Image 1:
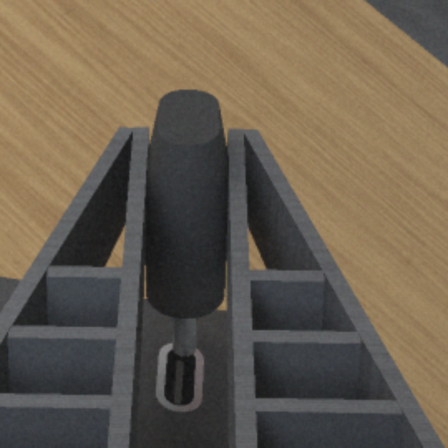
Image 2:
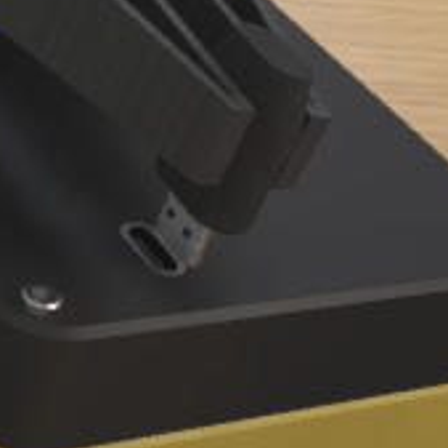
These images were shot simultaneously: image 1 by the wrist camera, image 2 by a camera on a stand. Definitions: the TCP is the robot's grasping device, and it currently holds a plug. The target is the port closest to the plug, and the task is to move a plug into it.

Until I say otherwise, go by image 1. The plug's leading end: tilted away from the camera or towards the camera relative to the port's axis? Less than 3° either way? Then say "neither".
neither
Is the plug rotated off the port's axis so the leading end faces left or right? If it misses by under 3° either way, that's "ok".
Right
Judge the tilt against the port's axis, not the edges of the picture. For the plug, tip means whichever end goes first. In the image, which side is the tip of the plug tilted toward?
Right
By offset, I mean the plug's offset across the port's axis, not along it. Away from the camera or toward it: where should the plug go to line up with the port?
Toward it
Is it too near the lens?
No
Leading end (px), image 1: [184, 333]
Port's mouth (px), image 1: [180, 376]
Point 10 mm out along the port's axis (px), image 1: [195, 303]
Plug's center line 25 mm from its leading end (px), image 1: [188, 131]
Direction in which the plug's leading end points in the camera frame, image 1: [-0.02, 0.90, 0.44]
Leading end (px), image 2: [175, 246]
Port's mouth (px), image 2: [152, 248]
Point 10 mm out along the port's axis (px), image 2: [175, 176]
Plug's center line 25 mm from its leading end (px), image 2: [268, 63]
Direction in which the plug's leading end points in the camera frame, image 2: [-0.40, 0.82, 0.40]
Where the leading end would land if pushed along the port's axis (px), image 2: [168, 267]
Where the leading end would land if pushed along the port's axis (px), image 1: [180, 353]
